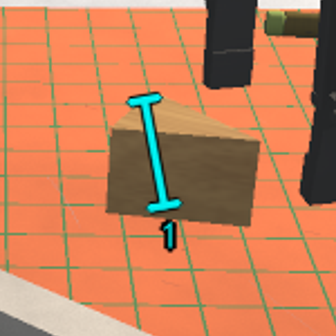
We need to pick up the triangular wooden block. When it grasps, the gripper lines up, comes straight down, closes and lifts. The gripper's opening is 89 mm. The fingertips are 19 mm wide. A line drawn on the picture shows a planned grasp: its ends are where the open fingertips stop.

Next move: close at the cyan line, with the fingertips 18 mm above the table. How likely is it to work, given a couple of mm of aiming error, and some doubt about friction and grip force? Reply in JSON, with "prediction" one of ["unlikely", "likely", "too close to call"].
{"prediction": "likely"}
